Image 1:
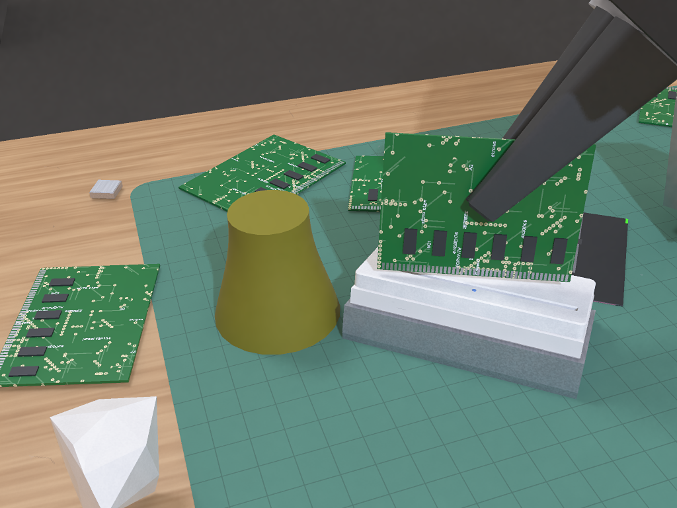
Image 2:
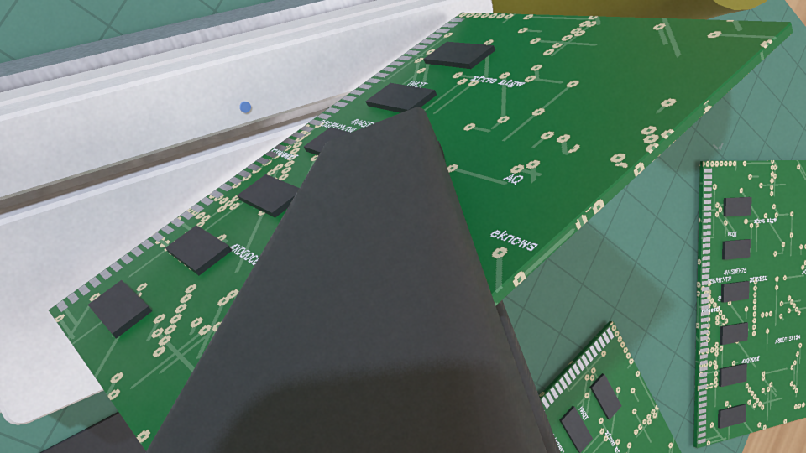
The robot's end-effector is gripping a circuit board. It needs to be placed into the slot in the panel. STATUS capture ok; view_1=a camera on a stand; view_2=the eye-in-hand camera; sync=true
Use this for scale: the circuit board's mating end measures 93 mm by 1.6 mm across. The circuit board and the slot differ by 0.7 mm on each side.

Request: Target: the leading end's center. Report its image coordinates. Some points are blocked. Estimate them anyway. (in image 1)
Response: (472, 275)
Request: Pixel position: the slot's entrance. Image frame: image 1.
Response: (476, 286)
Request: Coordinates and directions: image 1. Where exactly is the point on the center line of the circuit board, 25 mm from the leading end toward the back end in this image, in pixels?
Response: (478, 228)
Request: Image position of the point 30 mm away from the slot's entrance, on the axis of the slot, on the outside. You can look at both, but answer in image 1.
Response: (484, 229)
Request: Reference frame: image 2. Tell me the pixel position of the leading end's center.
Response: (279, 148)
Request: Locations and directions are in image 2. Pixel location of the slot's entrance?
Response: (250, 133)
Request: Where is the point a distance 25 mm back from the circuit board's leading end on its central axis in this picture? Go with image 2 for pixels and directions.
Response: (351, 172)
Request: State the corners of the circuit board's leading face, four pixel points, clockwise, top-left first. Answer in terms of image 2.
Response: (60, 300), (452, 18), (455, 25), (66, 307)
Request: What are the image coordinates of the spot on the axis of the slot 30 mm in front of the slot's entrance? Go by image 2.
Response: (333, 168)
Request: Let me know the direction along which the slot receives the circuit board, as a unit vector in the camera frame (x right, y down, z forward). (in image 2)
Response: [-0.56, -0.27, 0.78]
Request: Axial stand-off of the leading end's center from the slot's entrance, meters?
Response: 0.0041 m
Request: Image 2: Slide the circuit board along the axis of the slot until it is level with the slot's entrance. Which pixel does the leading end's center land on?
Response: (269, 143)
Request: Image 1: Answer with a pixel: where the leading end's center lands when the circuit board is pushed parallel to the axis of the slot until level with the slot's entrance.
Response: (471, 282)
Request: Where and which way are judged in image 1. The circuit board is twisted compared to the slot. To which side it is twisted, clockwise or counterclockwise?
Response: Counterclockwise
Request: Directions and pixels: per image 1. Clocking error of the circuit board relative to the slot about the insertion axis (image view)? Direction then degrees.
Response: CCW 17 deg
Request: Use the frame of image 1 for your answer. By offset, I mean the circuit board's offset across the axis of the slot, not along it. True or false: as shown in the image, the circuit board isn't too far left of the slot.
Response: False
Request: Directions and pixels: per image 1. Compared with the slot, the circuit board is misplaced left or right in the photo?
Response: Left
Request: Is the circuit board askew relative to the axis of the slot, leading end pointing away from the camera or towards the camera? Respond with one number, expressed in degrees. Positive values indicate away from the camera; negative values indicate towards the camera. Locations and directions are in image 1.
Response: 2
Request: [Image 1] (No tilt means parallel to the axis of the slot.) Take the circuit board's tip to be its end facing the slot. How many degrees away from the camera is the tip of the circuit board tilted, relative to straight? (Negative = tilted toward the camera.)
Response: 2°
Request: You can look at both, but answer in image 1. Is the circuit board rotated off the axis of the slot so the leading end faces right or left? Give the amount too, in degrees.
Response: 1° right
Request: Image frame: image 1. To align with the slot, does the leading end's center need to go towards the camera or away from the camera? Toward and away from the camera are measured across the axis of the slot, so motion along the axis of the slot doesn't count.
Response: Towards
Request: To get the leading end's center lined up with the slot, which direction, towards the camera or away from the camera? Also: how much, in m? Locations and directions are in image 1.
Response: 0.0034 m towards
